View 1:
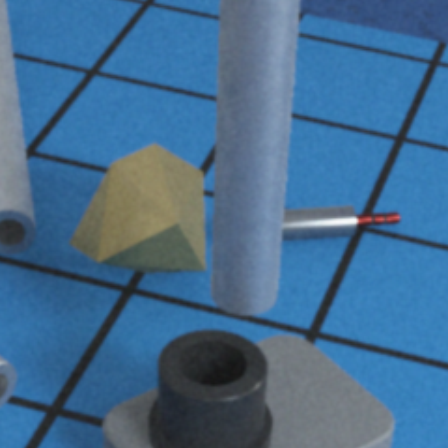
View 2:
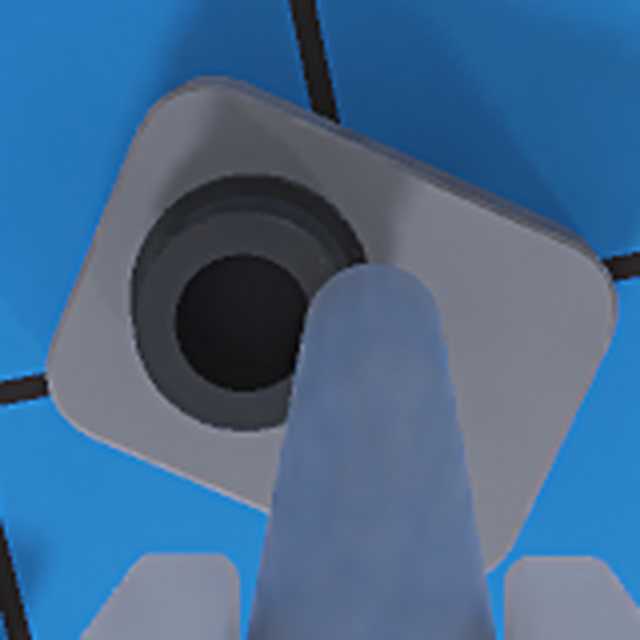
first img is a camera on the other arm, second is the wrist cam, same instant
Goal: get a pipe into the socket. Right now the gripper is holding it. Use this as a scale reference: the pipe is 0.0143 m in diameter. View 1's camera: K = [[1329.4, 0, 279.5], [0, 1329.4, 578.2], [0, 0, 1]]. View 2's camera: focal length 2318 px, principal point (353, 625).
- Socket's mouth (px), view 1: (212, 363)
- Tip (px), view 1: (244, 294)
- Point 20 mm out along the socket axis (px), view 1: (215, 287)
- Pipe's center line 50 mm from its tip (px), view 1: (255, 77)
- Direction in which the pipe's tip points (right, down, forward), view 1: [-0.06, 0.65, 0.75]
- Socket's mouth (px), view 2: (243, 323)
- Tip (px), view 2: (373, 332)
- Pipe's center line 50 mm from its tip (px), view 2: (373, 431)
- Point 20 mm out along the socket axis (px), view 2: (232, 356)
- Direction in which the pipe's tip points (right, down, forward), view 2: [0.01, -0.28, 0.96]
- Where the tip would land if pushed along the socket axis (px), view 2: (373, 318)
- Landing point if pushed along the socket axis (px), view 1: (242, 327)
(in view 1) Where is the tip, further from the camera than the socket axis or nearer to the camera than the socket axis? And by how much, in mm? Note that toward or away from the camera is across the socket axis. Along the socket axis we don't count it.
Further, 13 mm
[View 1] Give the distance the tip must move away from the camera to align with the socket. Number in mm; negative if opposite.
-13
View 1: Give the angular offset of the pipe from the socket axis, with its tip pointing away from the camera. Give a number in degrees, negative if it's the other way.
0
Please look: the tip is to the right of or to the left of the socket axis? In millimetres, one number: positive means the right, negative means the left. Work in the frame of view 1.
+6
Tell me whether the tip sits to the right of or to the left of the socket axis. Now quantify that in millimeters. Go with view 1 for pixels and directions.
Right, 6 mm
